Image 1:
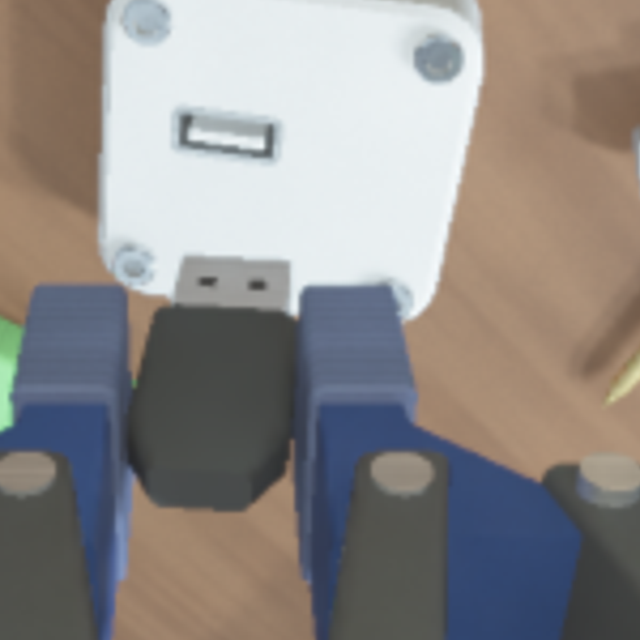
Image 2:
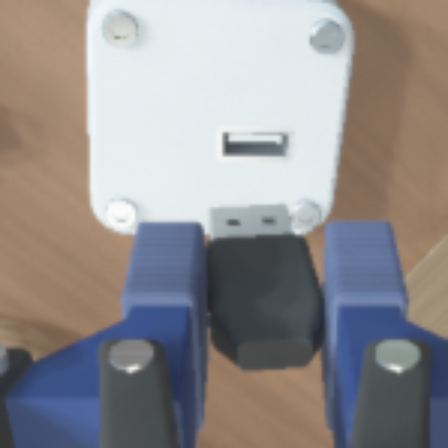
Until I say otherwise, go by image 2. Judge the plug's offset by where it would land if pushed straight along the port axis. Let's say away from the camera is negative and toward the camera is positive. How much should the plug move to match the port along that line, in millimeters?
-2.5 mm
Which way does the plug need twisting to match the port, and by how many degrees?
Clockwise, 5°
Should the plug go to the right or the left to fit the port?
It should go to the right.
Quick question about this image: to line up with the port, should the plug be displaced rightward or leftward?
It should be displaced rightward.
